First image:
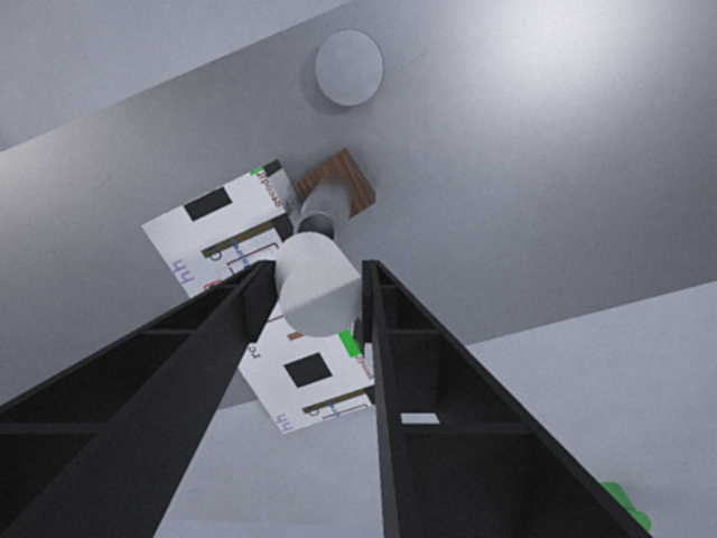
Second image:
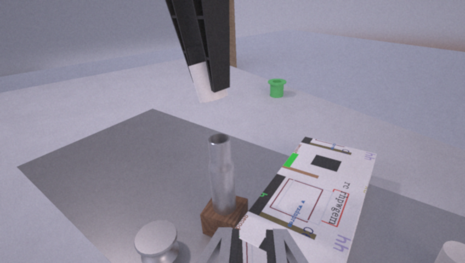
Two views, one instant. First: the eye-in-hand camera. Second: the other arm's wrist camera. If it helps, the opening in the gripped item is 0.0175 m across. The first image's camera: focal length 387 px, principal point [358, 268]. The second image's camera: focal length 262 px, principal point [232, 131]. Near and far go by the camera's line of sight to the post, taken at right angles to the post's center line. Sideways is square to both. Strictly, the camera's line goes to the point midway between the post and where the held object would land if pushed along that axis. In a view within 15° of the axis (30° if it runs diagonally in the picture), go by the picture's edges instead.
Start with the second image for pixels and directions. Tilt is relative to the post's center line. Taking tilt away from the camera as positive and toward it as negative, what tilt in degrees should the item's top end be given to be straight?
-14.2°

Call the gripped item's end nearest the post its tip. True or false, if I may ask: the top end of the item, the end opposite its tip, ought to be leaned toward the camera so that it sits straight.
True

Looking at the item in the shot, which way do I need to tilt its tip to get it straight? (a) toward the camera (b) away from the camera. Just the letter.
b

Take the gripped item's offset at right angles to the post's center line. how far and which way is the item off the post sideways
1.1 mm left

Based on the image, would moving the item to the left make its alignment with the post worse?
Yes

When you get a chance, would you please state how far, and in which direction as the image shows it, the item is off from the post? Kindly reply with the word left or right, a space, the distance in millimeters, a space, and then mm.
left 1.1 mm

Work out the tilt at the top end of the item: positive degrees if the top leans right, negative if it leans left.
-11.5°

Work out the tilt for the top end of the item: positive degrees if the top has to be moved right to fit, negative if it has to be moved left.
+11.5°

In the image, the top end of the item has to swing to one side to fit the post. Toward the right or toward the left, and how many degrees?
Toward the right, 11.5°

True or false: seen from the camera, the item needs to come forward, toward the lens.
True

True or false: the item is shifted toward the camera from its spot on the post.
False
